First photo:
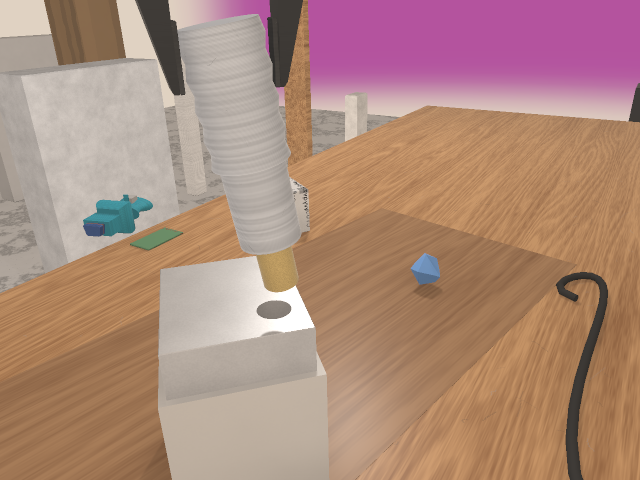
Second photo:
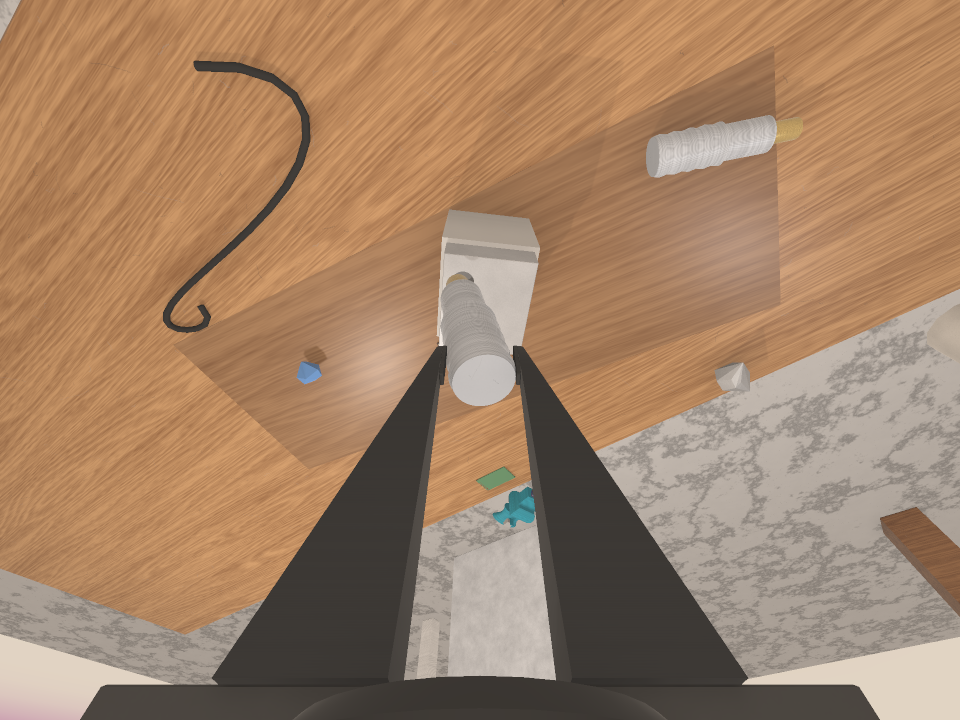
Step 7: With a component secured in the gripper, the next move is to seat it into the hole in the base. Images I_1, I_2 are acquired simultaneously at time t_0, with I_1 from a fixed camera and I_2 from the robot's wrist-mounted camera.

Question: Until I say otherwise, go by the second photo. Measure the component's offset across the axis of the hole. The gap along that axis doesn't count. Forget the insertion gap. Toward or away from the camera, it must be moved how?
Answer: Away from the camera
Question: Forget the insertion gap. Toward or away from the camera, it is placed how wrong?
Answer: Too much toward the camera
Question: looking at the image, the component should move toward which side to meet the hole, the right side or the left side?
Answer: the right side
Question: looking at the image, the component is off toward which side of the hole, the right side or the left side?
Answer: the left side
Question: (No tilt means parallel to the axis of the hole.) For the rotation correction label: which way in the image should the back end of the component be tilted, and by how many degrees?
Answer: Left, 9°
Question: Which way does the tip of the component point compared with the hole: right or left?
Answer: Left
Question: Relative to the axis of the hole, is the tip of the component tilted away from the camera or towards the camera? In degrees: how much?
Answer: away, 1°
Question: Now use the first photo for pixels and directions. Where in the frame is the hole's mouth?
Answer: (274, 309)
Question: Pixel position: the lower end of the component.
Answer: (281, 282)
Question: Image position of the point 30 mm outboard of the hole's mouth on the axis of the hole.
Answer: (269, 242)
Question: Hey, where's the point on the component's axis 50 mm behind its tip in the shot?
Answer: (252, 162)
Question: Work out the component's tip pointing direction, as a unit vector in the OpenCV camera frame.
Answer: [0.17, 0.87, 0.46]
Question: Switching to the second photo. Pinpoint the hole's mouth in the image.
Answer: (462, 282)
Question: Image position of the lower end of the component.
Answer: (457, 284)
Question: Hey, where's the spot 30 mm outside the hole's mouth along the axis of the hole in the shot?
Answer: (461, 303)
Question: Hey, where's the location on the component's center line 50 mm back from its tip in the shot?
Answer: (468, 325)
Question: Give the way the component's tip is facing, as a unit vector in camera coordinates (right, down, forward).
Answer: [-0.16, -0.56, 0.81]
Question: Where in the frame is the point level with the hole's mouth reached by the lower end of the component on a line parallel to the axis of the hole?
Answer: (458, 275)
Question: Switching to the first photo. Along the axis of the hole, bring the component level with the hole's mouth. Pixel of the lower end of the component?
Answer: (283, 313)
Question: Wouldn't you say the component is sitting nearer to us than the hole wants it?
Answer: Yes
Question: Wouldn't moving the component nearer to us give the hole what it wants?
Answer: No
